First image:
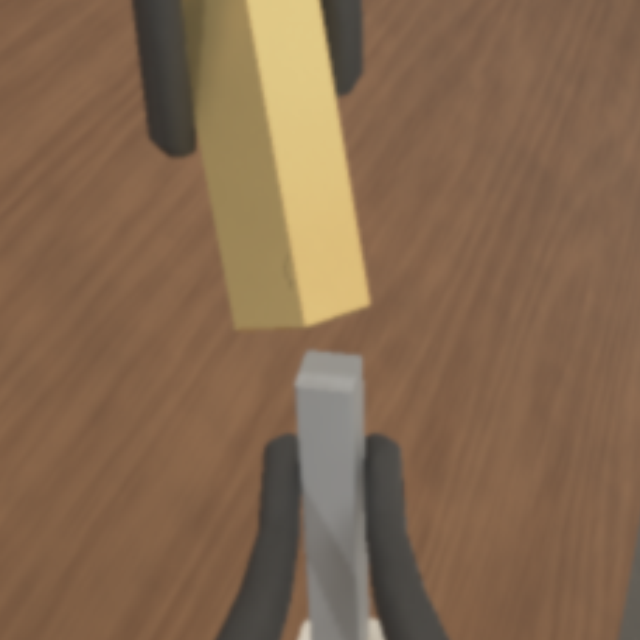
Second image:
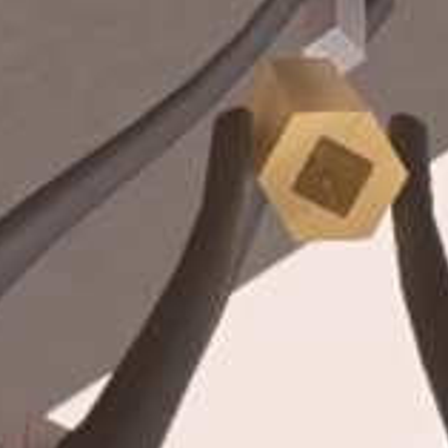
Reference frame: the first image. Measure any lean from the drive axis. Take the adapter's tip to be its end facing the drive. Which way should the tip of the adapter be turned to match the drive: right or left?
Left
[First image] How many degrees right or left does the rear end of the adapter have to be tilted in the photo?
7° right.
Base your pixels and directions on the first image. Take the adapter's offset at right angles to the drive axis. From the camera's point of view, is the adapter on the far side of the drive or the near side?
The near side
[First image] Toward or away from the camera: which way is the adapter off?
Toward the camera
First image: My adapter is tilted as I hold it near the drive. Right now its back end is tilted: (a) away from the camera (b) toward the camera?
a
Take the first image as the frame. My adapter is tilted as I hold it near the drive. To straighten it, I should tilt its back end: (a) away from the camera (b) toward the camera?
b
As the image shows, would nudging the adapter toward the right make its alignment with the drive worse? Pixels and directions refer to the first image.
No
